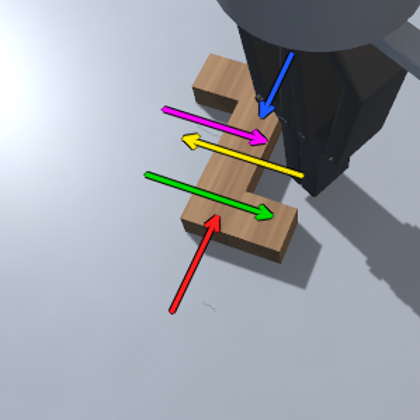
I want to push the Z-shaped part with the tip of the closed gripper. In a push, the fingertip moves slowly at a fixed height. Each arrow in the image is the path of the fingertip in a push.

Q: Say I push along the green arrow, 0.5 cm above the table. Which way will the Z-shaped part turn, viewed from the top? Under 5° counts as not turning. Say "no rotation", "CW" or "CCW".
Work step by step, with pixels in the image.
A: The push goes from (147, 174) to (270, 215).
In the image, it goes mostly right.
The center of mass is at (243, 152).
The push's line passes below the center of mass.
Pushing right, below the center of mass, turns it counterclockwise.
Answer: CCW
